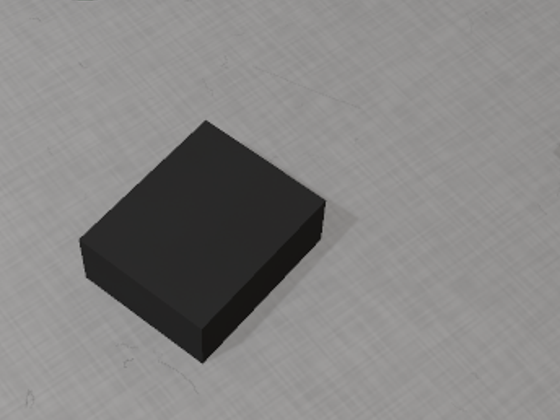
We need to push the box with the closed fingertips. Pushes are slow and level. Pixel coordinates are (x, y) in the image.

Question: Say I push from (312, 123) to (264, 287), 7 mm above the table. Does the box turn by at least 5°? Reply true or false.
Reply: true
